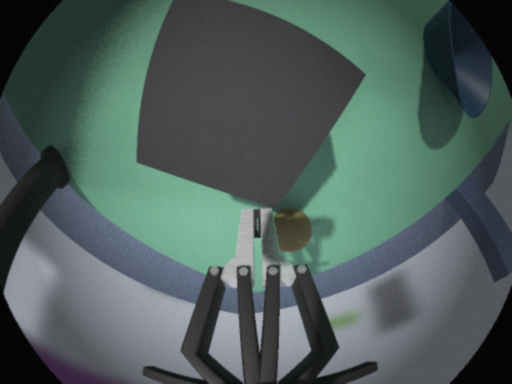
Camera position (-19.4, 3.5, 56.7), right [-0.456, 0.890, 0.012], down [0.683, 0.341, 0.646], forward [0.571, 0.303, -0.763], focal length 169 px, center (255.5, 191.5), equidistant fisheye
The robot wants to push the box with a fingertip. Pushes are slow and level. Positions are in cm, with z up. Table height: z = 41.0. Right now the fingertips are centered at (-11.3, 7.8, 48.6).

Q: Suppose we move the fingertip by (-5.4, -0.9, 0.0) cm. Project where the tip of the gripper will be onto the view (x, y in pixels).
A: (287, 150)

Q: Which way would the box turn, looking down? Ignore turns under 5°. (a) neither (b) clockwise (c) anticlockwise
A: c

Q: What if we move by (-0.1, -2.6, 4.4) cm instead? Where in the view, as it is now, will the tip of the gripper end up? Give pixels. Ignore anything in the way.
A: (214, 262)

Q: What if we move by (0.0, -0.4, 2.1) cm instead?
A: (252, 238)
